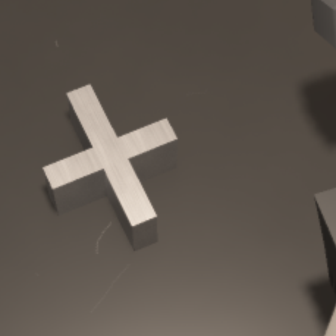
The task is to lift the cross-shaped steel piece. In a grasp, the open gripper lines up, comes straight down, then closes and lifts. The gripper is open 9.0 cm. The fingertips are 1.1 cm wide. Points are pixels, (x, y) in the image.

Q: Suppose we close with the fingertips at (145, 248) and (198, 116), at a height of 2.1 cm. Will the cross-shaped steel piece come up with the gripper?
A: No
